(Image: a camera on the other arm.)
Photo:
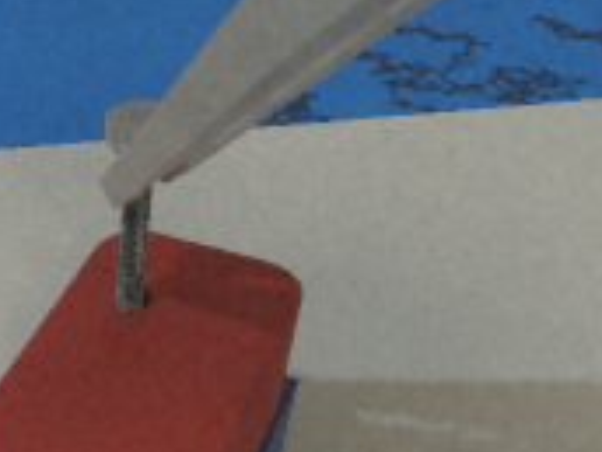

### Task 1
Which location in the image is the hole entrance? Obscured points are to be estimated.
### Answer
(135, 298)
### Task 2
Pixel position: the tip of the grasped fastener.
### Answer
(128, 305)
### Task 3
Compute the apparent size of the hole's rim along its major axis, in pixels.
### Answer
35
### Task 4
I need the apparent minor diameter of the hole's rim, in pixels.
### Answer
22
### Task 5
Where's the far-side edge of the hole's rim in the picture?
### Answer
(136, 287)
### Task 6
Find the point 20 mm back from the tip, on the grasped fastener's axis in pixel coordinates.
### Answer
(136, 210)
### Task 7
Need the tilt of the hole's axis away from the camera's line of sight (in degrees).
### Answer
53
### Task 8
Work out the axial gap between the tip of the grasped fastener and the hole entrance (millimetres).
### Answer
0.2
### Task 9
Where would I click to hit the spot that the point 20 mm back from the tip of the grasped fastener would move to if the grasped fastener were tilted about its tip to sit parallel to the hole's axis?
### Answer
(136, 210)
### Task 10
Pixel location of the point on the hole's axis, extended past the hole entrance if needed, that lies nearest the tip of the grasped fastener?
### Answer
(135, 297)
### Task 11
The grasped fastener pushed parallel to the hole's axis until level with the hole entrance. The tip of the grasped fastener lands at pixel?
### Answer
(128, 306)
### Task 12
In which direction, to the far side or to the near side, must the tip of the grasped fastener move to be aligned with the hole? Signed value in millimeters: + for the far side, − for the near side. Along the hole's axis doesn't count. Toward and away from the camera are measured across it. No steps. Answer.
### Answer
2.3
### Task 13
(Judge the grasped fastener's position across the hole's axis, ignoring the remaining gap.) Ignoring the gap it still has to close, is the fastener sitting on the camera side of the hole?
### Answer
Yes
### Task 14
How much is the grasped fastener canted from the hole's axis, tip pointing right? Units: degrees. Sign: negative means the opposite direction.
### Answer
0
